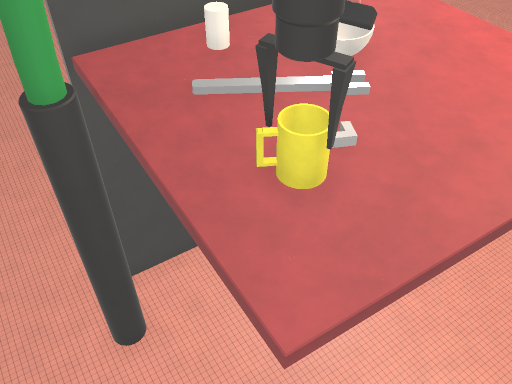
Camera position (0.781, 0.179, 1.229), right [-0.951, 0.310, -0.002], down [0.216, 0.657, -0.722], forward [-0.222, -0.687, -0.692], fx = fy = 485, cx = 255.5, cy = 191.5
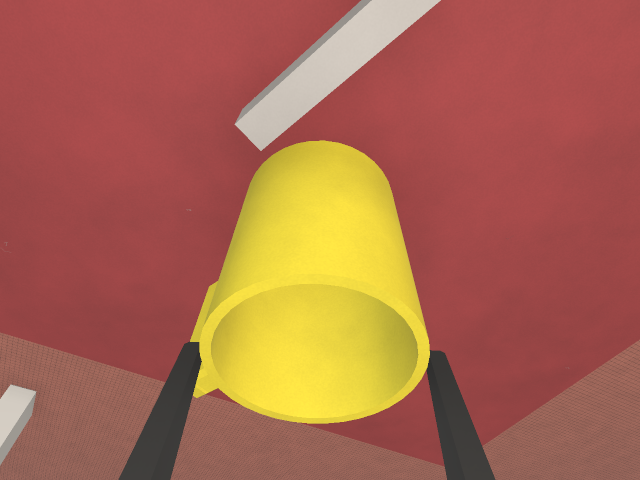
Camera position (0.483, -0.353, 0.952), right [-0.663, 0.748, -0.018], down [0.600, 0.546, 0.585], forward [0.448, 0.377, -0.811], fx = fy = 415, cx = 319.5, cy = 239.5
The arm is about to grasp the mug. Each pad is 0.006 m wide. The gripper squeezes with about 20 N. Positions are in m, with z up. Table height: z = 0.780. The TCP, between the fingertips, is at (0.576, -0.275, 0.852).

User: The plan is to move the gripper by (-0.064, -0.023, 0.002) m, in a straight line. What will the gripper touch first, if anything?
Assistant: The mug

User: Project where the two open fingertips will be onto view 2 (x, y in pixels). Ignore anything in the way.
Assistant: (253, 200) and (552, 211)

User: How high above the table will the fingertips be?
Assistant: 0.073 m

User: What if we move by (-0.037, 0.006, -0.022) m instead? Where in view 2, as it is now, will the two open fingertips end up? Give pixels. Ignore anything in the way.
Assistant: (284, 259) and (502, 267)

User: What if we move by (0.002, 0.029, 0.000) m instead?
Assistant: (261, 382) and (468, 389)
